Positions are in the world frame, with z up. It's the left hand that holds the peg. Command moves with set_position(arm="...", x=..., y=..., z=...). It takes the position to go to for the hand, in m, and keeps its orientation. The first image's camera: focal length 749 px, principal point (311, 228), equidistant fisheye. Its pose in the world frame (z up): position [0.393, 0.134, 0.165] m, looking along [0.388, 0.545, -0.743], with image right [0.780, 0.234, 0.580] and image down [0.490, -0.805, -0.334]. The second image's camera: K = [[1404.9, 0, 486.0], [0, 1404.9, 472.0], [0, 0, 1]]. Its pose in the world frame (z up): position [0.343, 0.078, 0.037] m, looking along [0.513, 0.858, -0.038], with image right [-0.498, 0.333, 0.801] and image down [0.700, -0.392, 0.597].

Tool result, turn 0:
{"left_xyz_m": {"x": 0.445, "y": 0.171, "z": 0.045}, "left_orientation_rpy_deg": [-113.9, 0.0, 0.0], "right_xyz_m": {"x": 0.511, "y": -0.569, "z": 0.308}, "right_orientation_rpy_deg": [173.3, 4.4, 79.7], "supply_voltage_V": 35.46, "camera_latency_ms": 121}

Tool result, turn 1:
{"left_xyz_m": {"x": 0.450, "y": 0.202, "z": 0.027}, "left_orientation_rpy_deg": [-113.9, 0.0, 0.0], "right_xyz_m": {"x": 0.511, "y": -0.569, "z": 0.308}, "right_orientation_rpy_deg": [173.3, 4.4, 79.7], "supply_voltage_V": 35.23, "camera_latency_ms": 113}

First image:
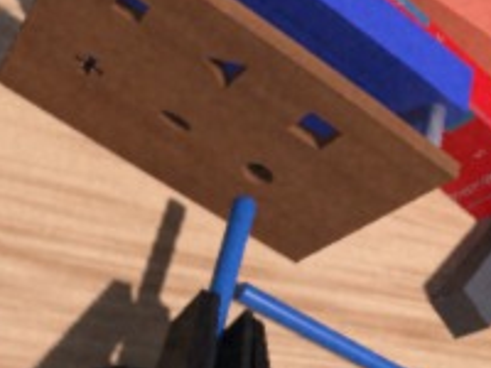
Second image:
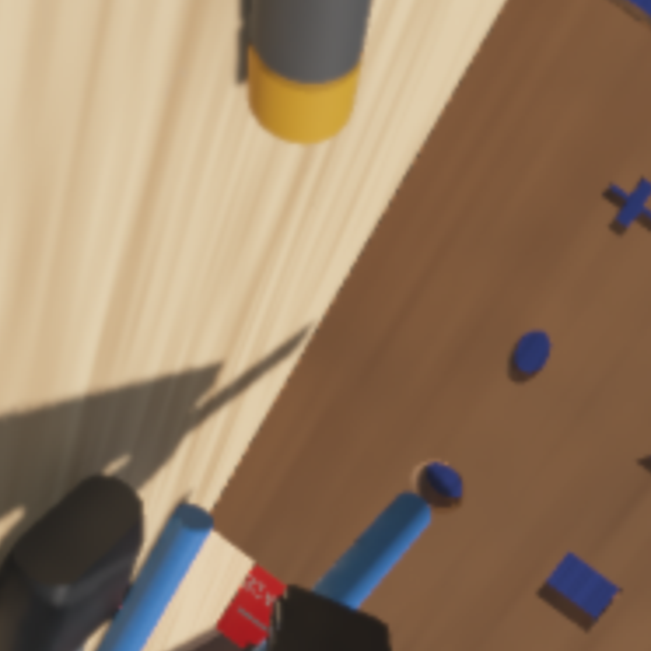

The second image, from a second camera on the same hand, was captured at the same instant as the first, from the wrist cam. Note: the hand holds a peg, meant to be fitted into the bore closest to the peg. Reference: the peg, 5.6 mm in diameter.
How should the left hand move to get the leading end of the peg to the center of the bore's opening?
set_position(arm="left", x=0.450, y=0.211, z=0.027)
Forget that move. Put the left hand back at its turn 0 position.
set_position(arm="left", x=0.445, y=0.171, z=0.045)
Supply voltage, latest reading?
35.23 V
